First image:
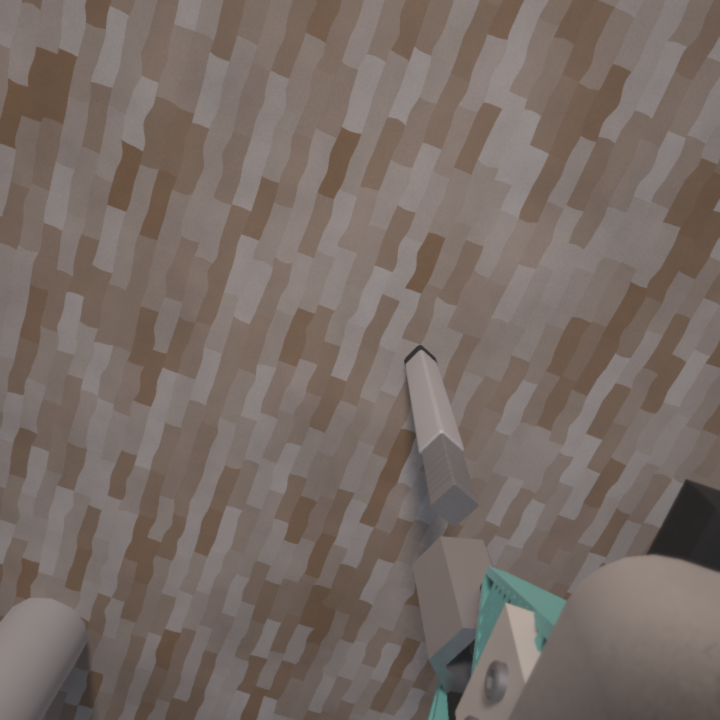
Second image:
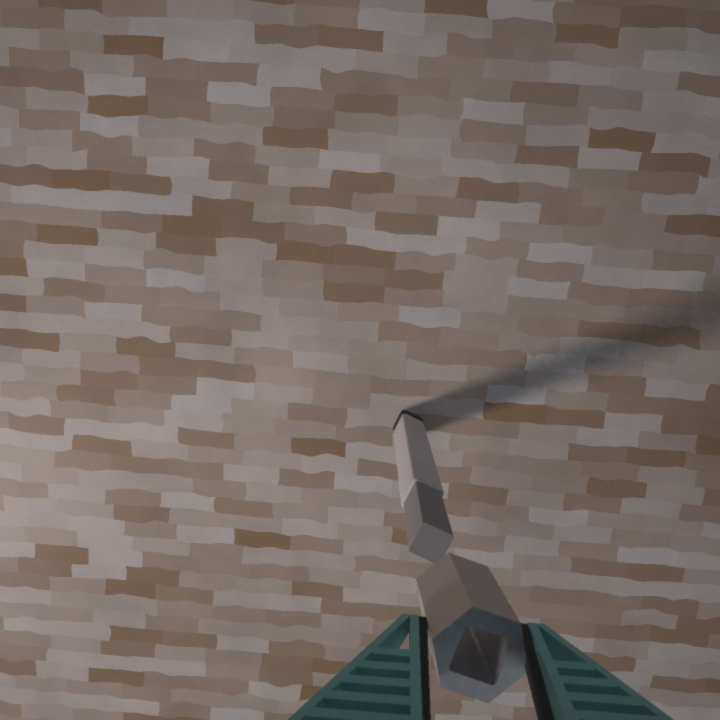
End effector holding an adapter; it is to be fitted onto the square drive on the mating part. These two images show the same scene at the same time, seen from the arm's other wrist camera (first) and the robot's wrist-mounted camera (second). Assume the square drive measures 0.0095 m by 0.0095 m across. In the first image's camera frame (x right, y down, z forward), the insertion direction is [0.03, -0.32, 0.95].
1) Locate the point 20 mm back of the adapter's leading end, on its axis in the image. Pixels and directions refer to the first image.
(472,635)
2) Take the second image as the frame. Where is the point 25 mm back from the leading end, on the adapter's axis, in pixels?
(478,650)
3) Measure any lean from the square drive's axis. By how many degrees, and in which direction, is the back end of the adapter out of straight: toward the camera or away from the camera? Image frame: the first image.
5°, away from the camera
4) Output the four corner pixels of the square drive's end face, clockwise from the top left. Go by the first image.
(429,506), (454,483), (479,505), (454,527)
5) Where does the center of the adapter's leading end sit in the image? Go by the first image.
(454,566)
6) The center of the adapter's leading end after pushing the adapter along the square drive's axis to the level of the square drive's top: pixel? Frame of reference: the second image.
(444,549)
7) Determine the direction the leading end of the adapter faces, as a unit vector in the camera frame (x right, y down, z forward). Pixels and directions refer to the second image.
[-0.02, -0.09, 1.00]
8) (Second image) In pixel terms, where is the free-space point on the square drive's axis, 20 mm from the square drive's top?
(438,581)
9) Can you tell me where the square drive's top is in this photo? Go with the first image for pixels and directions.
(454,506)
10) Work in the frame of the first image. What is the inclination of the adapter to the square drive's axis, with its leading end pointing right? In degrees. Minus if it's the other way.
-2
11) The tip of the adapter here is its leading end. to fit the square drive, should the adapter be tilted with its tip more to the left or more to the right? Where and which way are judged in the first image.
right
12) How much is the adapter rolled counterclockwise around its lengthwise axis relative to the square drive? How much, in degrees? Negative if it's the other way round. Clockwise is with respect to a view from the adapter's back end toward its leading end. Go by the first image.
5
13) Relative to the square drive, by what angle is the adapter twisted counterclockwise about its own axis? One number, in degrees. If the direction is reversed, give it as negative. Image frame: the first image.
5
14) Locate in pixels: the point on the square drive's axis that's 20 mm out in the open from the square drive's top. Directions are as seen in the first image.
(465,551)
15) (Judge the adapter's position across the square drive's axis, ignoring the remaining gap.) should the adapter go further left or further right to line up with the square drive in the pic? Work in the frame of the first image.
further right
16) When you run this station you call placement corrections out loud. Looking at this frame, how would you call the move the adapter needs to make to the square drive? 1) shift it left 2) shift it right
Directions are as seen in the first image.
2
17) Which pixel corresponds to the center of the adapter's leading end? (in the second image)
(454,592)
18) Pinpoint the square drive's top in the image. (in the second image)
(431,543)
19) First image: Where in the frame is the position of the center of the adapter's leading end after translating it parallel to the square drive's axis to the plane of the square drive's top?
(444,515)
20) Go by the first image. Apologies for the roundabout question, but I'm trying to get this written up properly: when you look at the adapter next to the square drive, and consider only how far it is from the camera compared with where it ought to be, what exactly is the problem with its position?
It's too far from the camera
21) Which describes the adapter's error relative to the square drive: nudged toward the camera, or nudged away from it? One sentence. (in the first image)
It's nudged away from the camera.
